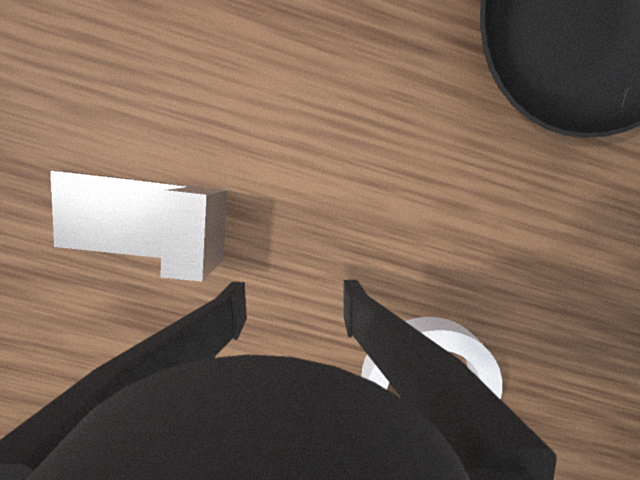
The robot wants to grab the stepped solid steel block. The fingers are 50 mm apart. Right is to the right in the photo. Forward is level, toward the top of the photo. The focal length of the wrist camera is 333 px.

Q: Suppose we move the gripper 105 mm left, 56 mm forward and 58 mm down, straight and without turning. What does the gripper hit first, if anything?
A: The stepped solid steel block
